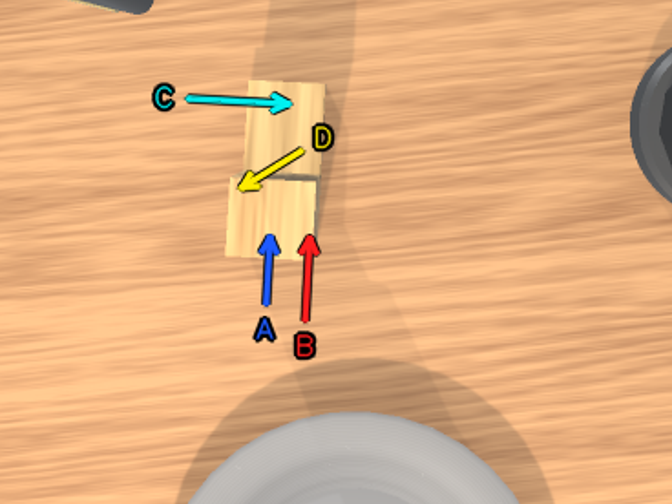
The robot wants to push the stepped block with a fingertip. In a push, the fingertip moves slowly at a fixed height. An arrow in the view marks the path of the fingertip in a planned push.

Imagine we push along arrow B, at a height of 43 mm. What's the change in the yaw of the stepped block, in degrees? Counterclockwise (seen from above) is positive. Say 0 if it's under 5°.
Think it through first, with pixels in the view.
The push goes from (305, 319) to (309, 238).
In the view, it goes mostly up.
The center of mass is at (278, 194). Projected to the push's height, it's at (275, 197).
The push's line passes right of the center of mass.
Pushing up, right of the center of mass, turns it counterclockwise.
Answer: 15
